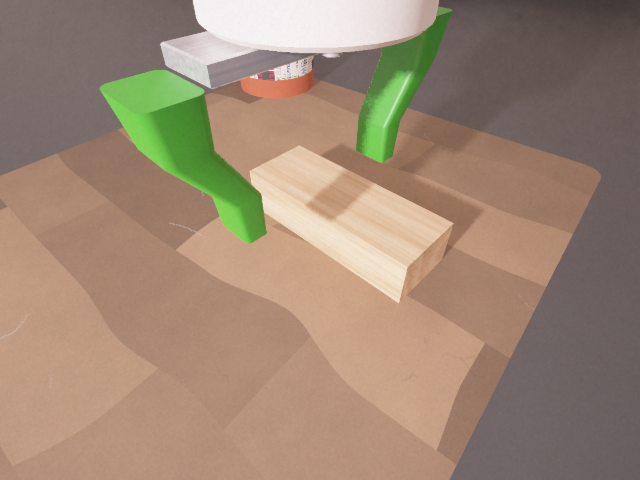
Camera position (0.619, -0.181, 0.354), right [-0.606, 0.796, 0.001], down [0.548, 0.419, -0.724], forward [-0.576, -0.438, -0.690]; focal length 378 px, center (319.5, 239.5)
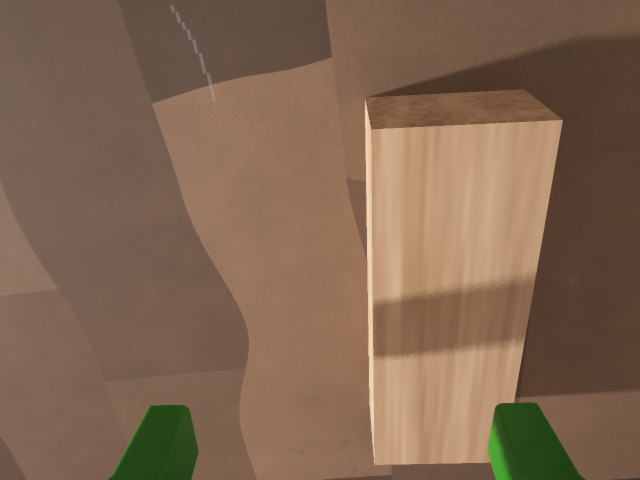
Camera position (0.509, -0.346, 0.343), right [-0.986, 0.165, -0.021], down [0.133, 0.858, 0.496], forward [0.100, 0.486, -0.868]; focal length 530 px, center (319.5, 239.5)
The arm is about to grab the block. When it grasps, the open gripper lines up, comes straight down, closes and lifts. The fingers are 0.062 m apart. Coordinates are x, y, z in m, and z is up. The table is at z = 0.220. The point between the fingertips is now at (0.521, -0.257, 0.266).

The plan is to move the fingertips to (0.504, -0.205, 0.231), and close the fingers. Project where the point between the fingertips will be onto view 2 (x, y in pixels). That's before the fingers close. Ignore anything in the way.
(419, 445)

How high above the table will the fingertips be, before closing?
0.011 m

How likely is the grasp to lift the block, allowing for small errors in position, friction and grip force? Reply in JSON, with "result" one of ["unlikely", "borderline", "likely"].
{"result": "unlikely"}
